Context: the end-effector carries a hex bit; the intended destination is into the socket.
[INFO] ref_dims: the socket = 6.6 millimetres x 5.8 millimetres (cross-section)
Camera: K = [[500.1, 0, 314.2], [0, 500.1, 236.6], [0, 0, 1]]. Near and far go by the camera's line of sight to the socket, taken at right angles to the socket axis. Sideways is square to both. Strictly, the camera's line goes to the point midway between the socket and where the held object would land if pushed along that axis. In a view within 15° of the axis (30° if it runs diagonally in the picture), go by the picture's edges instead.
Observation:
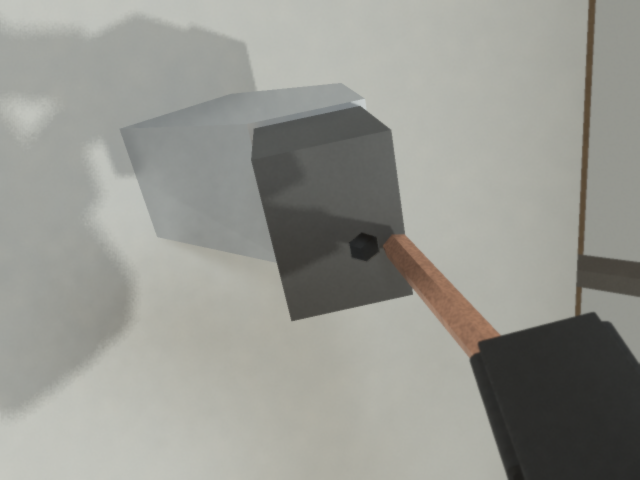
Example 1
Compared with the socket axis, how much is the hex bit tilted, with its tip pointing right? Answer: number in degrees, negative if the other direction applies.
-7

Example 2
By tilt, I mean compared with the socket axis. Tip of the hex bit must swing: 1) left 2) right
2
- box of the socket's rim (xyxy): [349, 233, 378, 261]
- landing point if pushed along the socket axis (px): [391, 239]
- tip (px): [395, 244]
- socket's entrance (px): [364, 247]
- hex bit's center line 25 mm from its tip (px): [460, 319]
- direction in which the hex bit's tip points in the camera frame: [-0.28, -0.46, 0.85]

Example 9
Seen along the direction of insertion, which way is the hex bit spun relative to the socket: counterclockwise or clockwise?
It's spun counterclockwise.

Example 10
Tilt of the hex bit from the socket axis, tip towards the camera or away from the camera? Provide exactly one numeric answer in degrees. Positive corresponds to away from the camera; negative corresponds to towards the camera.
-10

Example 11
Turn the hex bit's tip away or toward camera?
away
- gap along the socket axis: 2.9 mm
